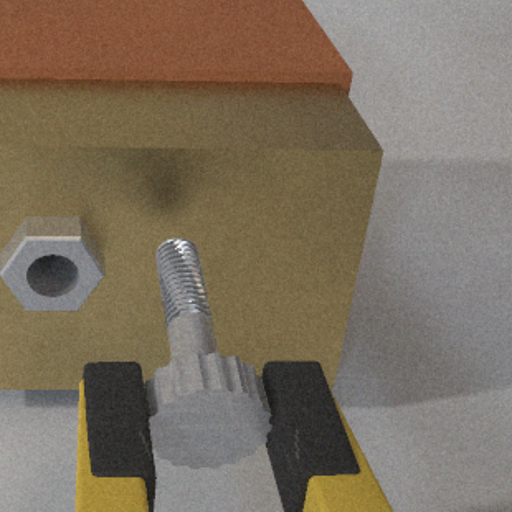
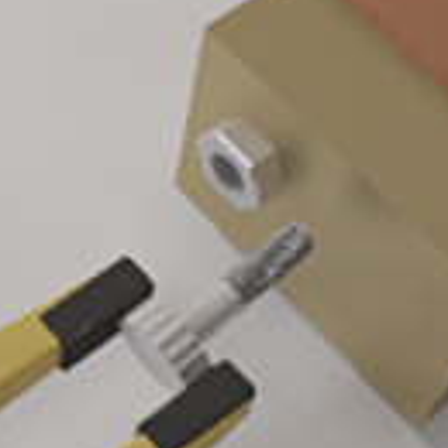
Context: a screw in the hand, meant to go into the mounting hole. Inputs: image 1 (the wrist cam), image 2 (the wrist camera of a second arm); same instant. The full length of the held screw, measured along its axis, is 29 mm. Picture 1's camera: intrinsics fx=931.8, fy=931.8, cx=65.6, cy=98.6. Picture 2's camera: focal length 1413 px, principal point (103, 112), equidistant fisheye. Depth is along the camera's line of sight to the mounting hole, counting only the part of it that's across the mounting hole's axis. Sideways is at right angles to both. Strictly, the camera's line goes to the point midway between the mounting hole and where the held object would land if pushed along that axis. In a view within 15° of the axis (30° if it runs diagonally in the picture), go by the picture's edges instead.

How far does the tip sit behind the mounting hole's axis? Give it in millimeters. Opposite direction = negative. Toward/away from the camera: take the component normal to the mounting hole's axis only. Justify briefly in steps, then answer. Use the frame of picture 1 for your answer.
Picture 1: tip at (176, 252), mounting hole at (52, 276)
Picture 2: tip at (303, 236), mounting hole at (227, 173)
Let g be the gap along the axis, d the offset away from picture 1's camera, and s the offset to the right in picture 1
s ≈ 17.6 mm
In picture 1 it looks -2.8 mm out along the axis: 0.61 g + 0.79 d - 0.08 s = -2.8
In picture 2 it looks -3.6 mm out along the axis: 0.9 g + 0.39 d - 0.22 s = -3.6
Solving: g = 1.6 mm, d = -3.0 mm
Answer: -3.0
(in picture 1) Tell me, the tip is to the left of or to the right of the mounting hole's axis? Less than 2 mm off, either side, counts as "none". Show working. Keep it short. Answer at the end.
Tip at (176, 252), mounting hole at (52, 276)
Gap along the axis ≈ 1.4 mm
Pushed straight in, it lands at (175, 246)
Its miss has a component of 125.1 px to the right
Scale that way ≈ 7.12 px/mm
Offset = 125.1 / 7.12 = 17.6 mm
Answer: Right
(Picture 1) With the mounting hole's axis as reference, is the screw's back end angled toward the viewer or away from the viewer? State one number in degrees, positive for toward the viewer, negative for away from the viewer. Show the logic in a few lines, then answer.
If it were straight, the screw would be seen about 37° from end-on
It's seen about 44° from end-on
Its back end leans 44 - 37 = 7° away from the viewer, so its tip points toward the viewer
Answer: -7
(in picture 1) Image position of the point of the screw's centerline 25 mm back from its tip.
(203, 401)
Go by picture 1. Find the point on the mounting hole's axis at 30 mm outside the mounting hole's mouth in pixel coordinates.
(56, 441)
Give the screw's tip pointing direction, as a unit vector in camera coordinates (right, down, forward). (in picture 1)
[-0.03, -0.55, 0.83]
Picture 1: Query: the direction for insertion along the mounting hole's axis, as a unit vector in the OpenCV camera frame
[-0.03, -0.45, 0.89]
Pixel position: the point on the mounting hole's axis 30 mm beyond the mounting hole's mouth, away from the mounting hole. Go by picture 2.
(75, 280)
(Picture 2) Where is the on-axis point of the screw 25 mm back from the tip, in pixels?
(173, 342)
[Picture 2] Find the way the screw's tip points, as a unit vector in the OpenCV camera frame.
[0.76, -0.57, 0.30]
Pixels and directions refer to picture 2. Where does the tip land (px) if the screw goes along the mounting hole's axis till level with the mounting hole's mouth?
(310, 231)
